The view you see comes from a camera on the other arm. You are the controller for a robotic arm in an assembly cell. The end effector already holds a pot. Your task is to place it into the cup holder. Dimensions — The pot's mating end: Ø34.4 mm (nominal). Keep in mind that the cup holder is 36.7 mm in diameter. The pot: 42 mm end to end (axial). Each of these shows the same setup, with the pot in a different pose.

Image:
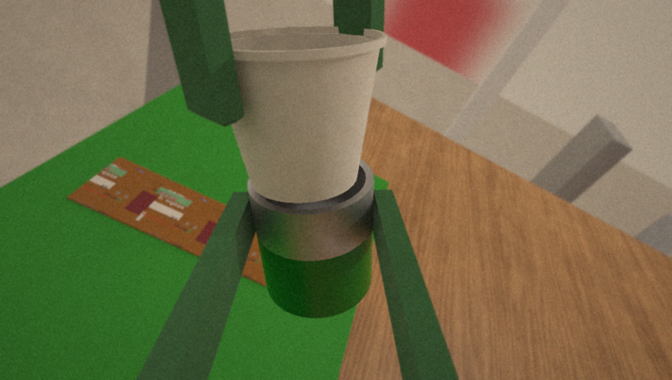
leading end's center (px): (304, 175)

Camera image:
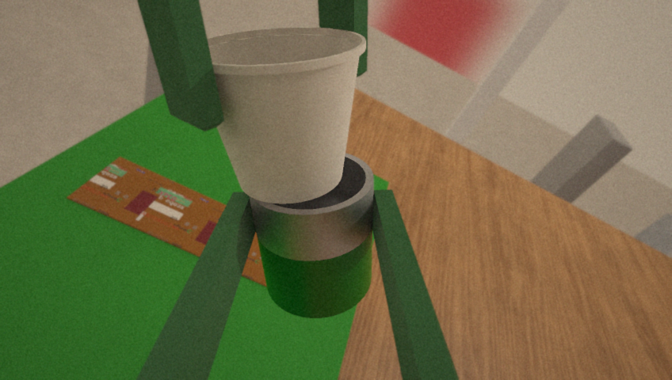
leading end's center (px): (291, 174)

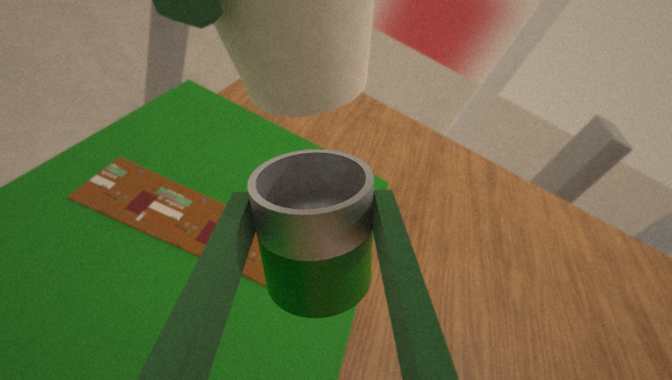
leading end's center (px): (308, 84)

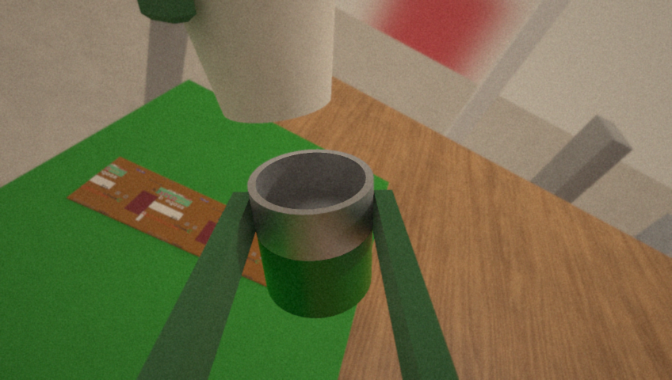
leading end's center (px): (277, 102)

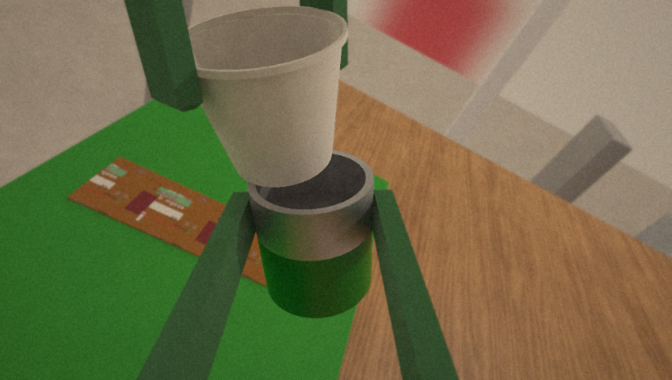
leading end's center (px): (283, 155)

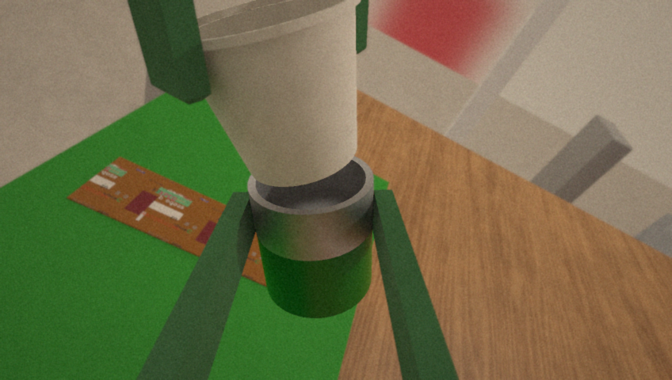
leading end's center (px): (303, 154)

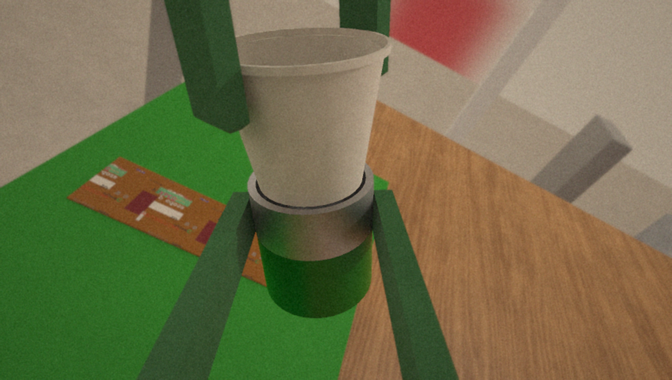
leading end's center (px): (310, 177)

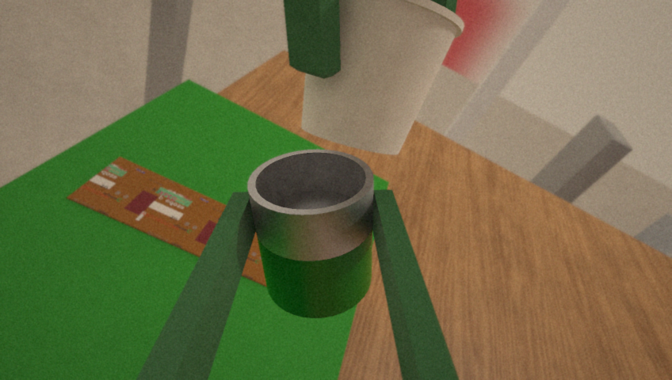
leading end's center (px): (350, 139)
